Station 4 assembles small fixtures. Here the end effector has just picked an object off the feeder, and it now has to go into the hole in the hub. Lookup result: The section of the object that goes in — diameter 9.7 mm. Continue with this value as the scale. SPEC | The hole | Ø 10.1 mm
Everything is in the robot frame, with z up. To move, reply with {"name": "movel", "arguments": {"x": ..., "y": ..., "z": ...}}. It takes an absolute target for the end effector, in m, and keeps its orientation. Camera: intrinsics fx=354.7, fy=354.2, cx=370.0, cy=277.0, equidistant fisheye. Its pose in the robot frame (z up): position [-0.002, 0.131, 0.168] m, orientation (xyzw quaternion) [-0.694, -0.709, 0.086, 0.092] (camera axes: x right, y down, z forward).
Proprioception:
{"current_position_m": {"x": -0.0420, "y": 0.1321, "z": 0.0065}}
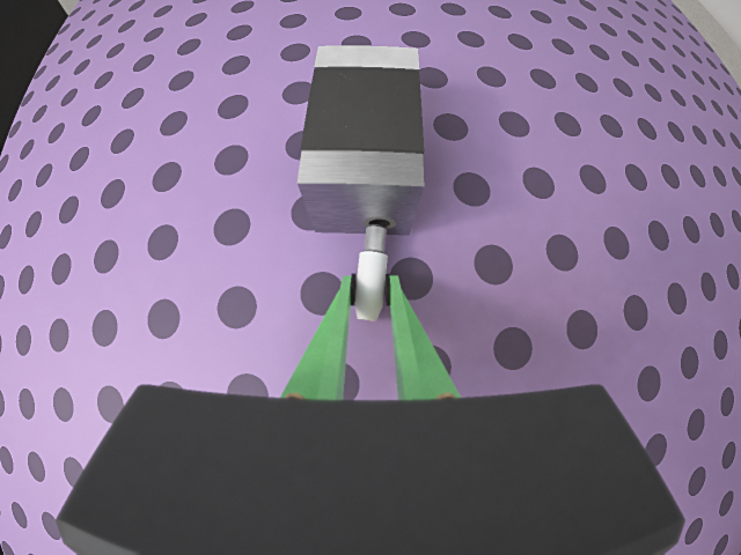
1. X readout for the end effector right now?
-0.0420 m
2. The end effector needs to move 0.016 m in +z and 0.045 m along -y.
{"name": "movel", "arguments": {"x": -0.0420, "y": 0.0871, "z": 0.0225}}
